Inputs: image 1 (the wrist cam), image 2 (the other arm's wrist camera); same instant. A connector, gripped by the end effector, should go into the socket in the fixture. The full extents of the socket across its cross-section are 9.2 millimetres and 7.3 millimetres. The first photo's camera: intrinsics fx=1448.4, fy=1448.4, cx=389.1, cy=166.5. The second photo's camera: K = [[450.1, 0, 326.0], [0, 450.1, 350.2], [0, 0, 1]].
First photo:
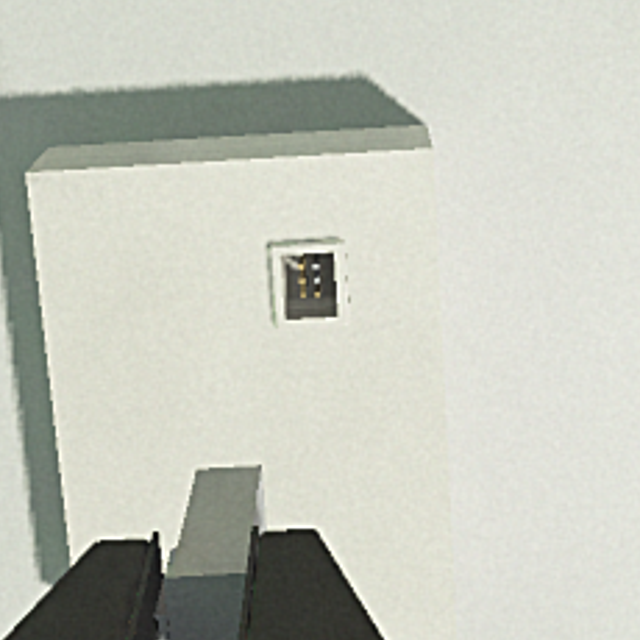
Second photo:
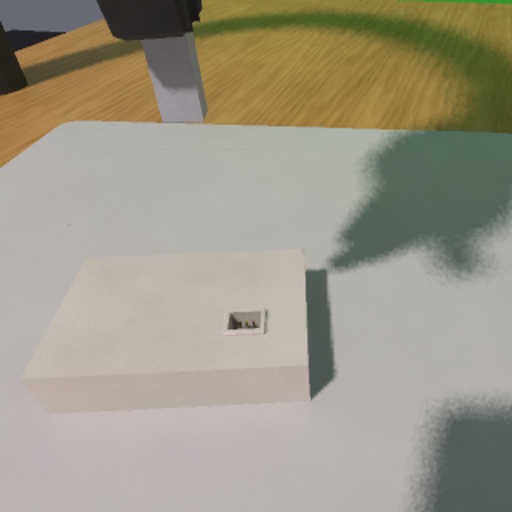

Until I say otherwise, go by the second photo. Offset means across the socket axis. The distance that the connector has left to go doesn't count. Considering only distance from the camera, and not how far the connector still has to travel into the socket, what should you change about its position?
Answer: Move it closer to the camera
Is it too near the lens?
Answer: No
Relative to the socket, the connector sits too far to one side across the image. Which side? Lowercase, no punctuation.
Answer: left
